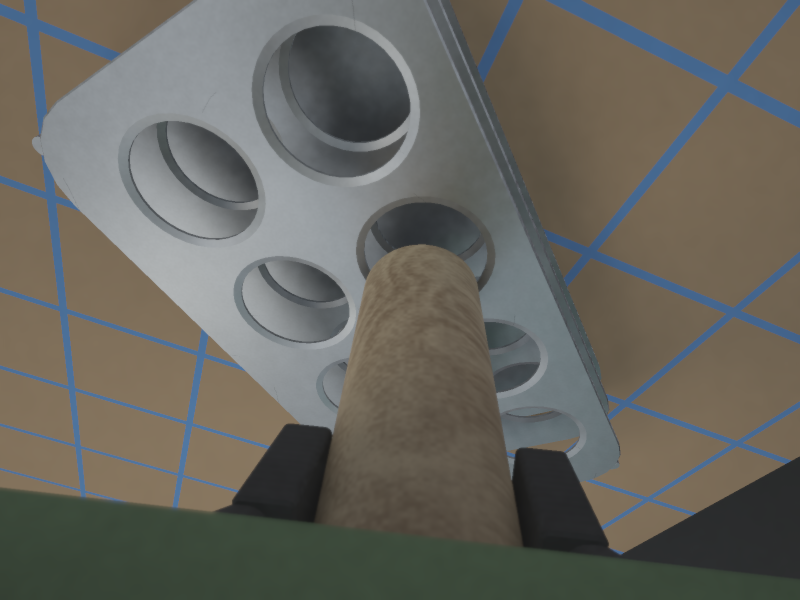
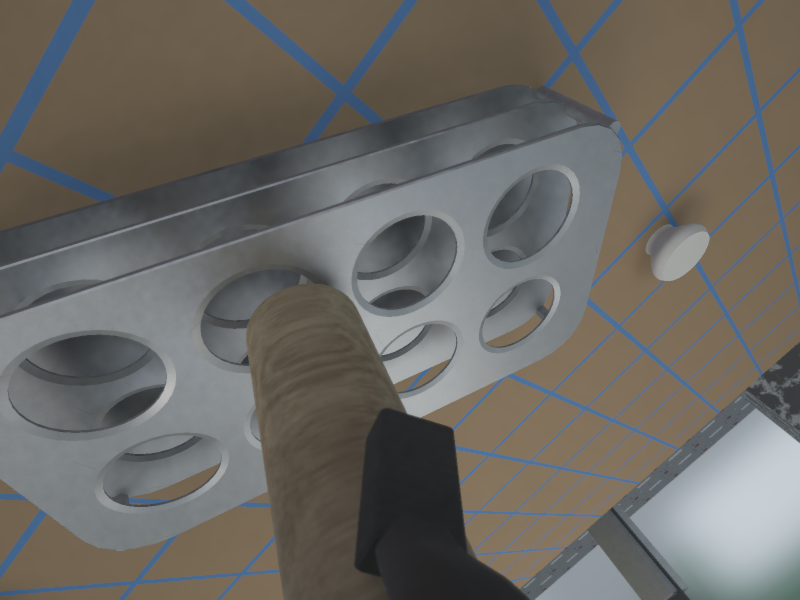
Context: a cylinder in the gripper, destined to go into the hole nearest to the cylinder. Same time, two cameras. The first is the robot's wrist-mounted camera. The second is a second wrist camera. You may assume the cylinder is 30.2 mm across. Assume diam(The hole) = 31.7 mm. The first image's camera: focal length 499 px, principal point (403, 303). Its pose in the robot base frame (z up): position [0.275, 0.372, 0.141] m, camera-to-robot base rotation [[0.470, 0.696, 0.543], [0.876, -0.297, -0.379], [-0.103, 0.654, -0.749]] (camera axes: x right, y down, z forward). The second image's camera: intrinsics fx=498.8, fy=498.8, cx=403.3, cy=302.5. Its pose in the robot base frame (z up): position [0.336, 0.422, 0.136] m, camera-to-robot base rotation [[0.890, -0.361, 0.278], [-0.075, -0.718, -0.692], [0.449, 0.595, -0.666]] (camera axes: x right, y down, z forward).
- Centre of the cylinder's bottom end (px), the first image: (420, 296)
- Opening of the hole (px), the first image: (424, 258)
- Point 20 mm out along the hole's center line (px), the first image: (418, 310)
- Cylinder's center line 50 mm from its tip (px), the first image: (418, 441)
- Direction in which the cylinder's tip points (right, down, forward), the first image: [0.04, -0.53, 0.85]
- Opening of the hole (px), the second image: (266, 322)
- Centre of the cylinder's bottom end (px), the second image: (305, 332)
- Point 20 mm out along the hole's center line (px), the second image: (289, 376)
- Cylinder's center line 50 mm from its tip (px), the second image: (353, 487)
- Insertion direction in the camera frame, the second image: [-0.45, -0.60, 0.67]
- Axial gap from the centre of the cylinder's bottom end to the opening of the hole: 4 mm
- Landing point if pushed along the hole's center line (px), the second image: (300, 323)
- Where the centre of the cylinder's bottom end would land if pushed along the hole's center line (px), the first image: (422, 287)
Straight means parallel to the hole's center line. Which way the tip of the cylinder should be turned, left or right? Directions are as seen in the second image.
It should be turned to the left.
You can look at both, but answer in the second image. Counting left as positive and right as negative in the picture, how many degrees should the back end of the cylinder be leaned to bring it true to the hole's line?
-6°
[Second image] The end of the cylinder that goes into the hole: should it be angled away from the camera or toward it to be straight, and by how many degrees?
Toward the camera, 8°
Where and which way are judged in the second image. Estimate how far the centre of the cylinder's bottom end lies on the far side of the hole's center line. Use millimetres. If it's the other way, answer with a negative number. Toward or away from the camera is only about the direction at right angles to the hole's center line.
6
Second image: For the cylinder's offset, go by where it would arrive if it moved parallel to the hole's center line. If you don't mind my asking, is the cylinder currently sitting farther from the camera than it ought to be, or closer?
farther
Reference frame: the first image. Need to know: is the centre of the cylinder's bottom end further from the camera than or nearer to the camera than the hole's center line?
Further
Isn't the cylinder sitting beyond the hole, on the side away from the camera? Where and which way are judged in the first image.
Yes
